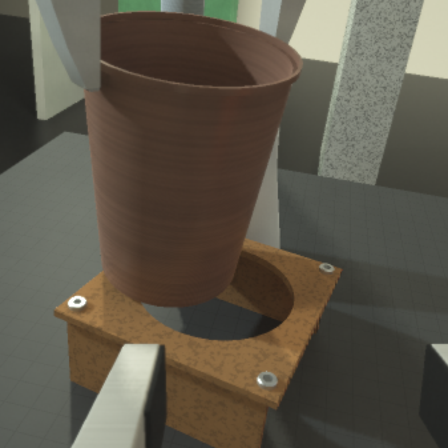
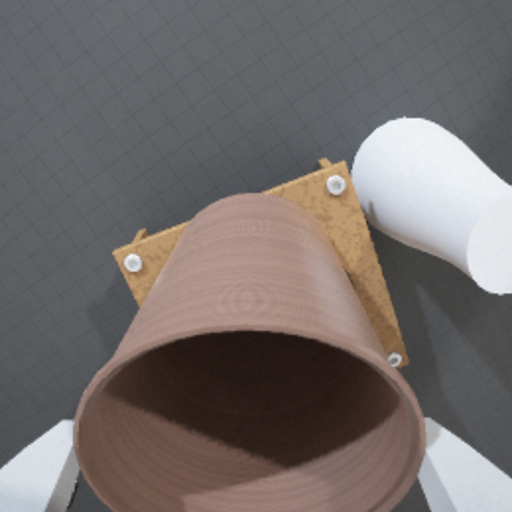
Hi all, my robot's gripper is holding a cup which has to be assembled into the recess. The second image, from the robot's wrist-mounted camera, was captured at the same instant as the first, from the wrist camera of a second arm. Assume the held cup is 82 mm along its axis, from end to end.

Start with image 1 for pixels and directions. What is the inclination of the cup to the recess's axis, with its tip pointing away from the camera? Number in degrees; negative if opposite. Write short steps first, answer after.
If it were straight, the cup would be seen about 57° from end-on
It's seen about 50° from end-on
Its tail end leans 57 - 50 = 7° towards the camera, so its tip points away from the camera
Answer: +7
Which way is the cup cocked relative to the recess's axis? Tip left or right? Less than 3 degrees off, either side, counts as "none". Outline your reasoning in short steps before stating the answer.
Tip at (169, 260)
50 mm back along its center line: (181, 142)
If it were straight, that would be at (176, 134)
The difference has a component of 5.7 px right
At about 3.04 px/mm, that's 5.7 / 3.04 = 1.9 mm
Its tail end leans asin(1.9 / 50) = 2° that way, so its tip points left
Answer: none
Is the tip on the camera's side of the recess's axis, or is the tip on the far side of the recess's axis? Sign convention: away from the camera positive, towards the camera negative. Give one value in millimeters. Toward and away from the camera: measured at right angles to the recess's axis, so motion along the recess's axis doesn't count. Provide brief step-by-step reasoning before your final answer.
Image 1: tip at (169, 260), recess at (216, 286)
Image 2: tip at (254, 268), recess at (273, 317)
Let g be the gap along the axis, d the offset away from image 1's camera, and s the offset to the right in image 1
s ≈ -18.4 mm
In image 1 it looks 8.0 mm out along the axis: 0.81 g + 0.58 d + 0.03 s = 8.0
In image 2 it looks -16.3 mm out along the axis: 0.46 g - 0.53 d + 0.71 s = -16.3
Solving: g = 3.8 mm, d = 9.4 mm
Answer: +9.4
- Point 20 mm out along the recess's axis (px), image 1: (221, 240)
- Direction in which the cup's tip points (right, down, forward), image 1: [-0.14, 0.80, 0.58]
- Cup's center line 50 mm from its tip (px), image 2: (251, 366)
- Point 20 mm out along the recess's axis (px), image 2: (278, 347)
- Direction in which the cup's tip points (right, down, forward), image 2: [0.05, -0.35, 0.94]
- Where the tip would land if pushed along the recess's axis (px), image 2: (253, 263)
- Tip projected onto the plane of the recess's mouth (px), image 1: (168, 268)
